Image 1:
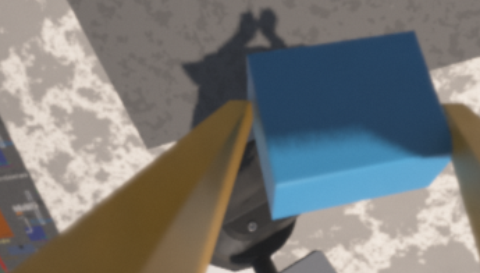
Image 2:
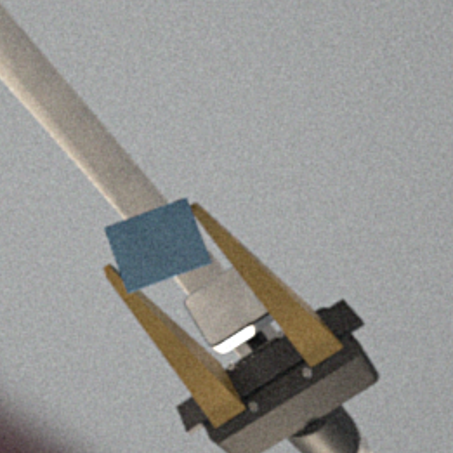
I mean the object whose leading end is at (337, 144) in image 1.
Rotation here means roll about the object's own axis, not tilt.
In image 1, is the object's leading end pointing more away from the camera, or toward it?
away
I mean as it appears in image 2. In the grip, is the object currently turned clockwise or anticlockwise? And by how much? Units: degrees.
clockwise, 15°
